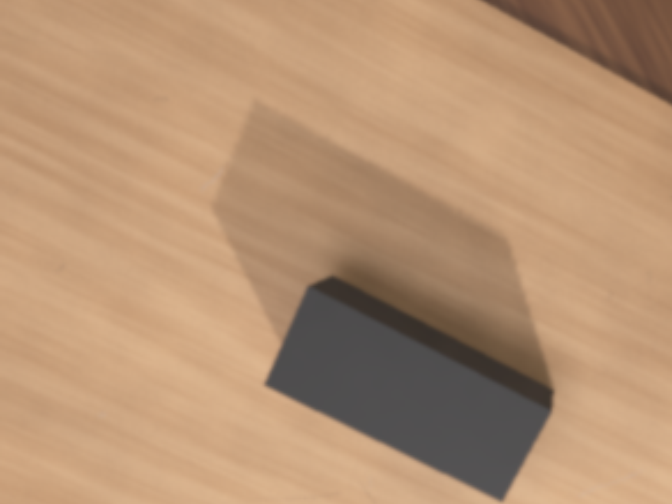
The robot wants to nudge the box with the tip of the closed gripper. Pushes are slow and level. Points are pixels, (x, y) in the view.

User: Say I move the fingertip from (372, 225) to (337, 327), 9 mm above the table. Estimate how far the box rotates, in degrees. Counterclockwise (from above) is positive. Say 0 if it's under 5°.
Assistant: 24
